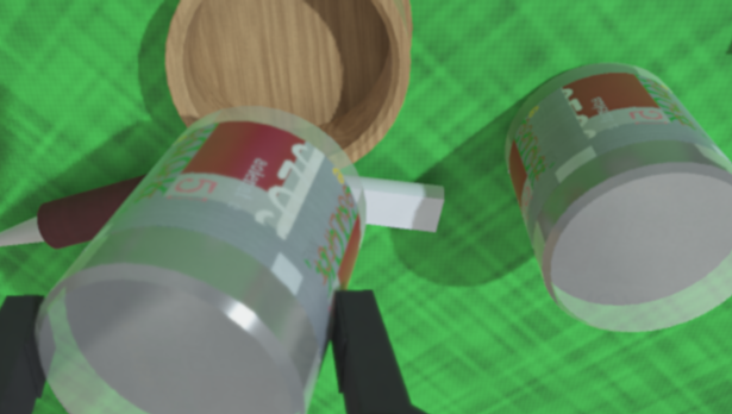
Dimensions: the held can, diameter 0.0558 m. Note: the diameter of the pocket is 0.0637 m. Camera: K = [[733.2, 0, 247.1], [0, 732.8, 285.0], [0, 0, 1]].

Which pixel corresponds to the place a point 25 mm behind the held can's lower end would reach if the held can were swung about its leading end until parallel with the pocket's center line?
[252, 254]
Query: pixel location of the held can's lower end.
[263, 201]
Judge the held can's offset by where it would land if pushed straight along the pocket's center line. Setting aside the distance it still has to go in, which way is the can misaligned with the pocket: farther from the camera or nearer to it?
Farther
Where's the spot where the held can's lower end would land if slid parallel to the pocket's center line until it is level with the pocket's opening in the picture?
[279, 128]
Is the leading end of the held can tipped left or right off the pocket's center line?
Right
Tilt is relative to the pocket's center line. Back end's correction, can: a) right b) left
a
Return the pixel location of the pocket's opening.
[285, 73]
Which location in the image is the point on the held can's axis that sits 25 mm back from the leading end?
[235, 253]
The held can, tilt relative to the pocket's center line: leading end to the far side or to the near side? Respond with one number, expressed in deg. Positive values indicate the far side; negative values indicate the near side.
-1.8
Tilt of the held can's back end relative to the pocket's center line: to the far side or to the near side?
Far side
